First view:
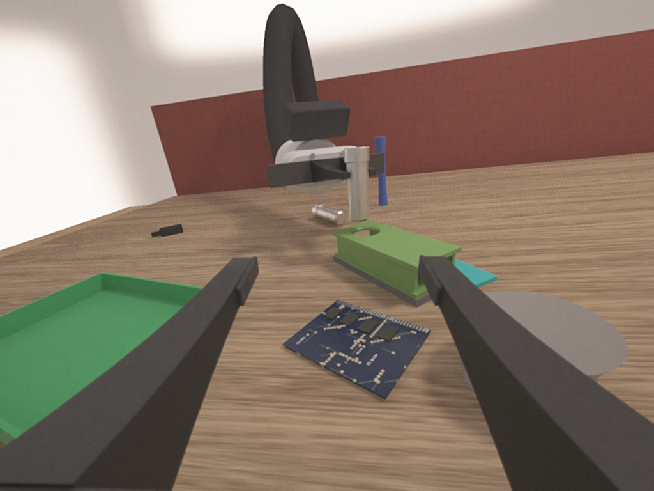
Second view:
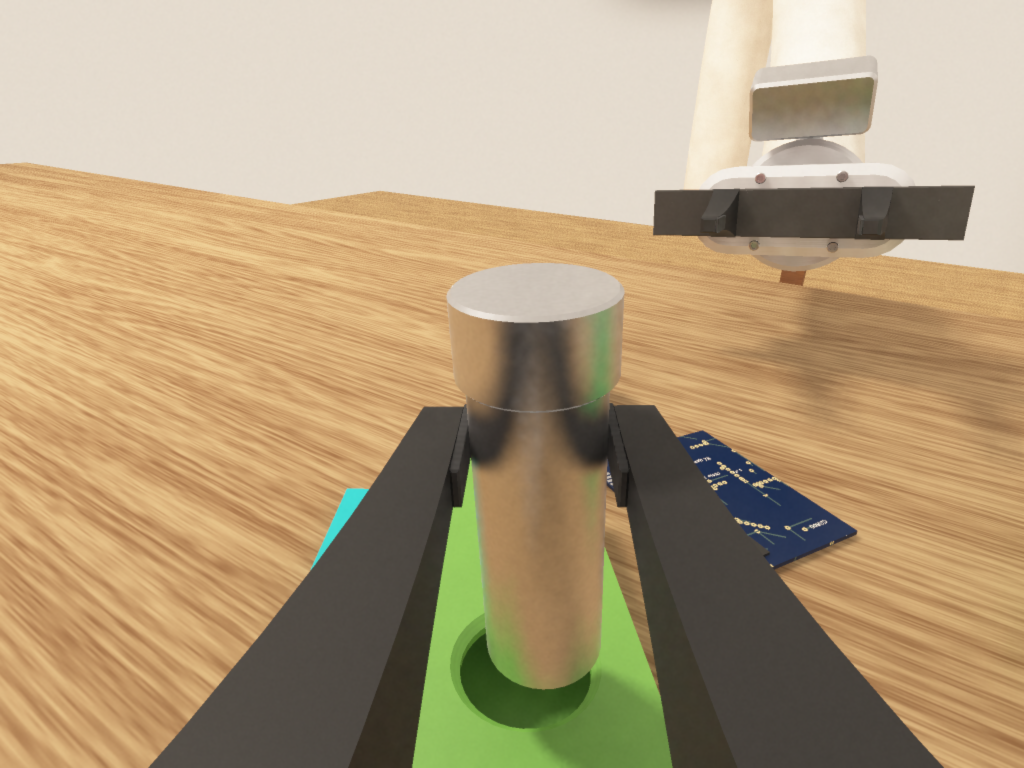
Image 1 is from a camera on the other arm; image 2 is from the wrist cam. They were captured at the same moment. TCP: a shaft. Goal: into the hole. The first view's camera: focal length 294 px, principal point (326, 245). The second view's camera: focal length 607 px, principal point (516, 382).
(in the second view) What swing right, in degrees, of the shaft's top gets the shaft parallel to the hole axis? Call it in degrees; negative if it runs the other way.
3
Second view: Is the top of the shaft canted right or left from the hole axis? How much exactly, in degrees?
Left, 3 deg
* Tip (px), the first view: (359, 219)
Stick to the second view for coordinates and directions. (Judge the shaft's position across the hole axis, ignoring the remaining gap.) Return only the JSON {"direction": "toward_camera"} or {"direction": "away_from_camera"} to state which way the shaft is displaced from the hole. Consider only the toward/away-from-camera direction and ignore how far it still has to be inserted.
{"direction": "toward_camera"}
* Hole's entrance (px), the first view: (365, 231)
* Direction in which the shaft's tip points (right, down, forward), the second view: [0.04, 0.89, 0.45]
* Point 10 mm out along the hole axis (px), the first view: (364, 220)
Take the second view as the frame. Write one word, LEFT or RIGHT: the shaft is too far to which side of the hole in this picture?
RIGHT
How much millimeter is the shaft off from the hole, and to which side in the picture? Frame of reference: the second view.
3.1 mm to the right
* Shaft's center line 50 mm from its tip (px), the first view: (357, 163)
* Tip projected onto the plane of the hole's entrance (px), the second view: (541, 688)
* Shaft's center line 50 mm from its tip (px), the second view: (537, 380)
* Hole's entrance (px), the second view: (525, 660)
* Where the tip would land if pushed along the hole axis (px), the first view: (359, 230)
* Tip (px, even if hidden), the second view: (544, 646)
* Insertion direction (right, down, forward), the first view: [0.11, 0.93, 0.36]
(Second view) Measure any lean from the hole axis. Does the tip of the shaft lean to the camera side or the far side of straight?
It leans to the far side, by 2°.
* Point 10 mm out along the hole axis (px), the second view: (527, 620)
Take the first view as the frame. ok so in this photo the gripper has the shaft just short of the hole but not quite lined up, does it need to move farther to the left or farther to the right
farther to the right
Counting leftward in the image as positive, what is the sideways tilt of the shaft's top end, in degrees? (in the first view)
-2°
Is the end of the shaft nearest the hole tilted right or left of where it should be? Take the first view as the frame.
left
